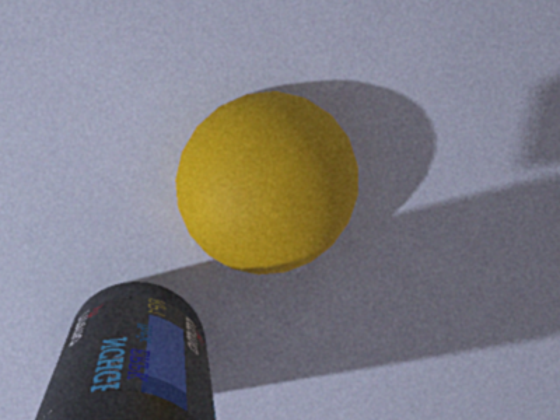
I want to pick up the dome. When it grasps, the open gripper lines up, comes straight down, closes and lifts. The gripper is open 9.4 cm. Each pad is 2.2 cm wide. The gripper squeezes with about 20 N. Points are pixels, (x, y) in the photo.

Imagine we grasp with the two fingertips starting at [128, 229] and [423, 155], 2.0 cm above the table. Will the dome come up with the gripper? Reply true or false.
false
